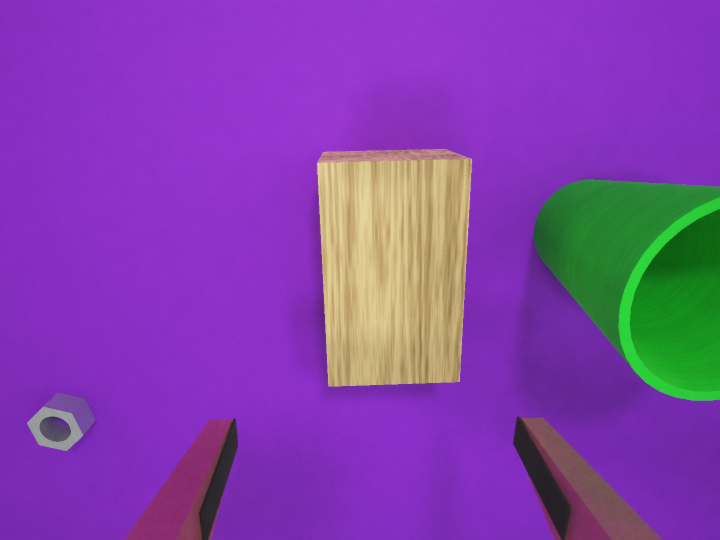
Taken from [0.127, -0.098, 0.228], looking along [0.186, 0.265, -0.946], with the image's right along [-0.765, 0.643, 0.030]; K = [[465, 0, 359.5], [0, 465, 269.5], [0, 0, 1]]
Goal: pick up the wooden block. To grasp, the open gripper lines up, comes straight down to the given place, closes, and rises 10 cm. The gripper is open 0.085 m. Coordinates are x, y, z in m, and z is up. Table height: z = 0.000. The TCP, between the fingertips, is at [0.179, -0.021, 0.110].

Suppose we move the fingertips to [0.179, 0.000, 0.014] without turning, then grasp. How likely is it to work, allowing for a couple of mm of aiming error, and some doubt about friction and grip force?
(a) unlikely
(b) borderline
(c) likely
c

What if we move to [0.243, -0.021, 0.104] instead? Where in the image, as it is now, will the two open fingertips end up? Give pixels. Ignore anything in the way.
[106, 524] and [357, 521]

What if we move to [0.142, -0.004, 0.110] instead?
[369, 400] and [649, 398]

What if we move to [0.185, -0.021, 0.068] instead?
[250, 370] and [466, 369]
